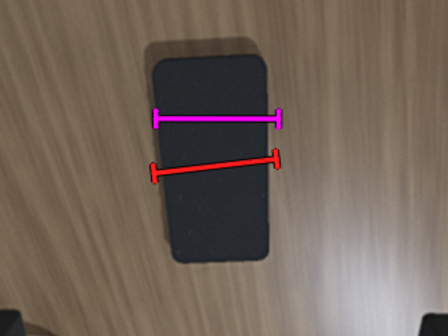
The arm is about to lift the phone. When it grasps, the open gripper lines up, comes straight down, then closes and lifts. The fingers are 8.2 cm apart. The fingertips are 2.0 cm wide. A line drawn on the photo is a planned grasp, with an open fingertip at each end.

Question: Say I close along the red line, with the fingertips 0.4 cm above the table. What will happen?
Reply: It's held firmly, and lifts cleanly.
